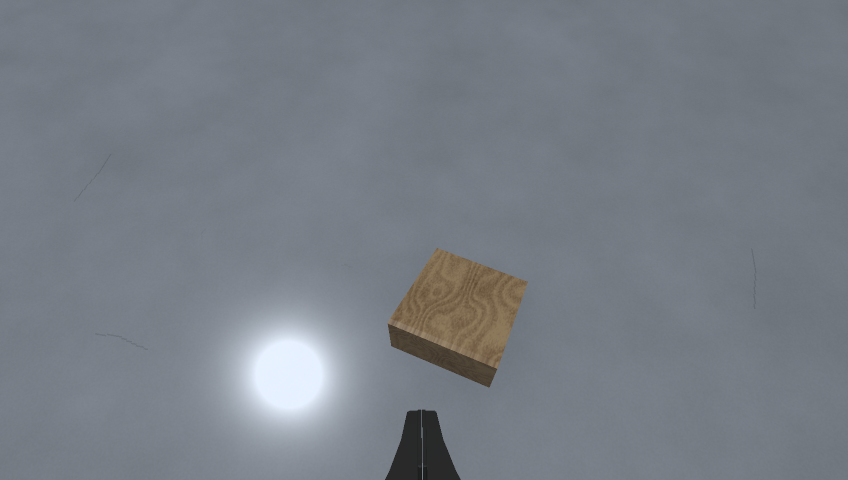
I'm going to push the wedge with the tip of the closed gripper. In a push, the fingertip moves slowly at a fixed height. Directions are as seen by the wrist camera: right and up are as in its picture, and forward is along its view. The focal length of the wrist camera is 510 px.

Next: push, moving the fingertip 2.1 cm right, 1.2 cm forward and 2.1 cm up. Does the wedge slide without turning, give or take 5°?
No
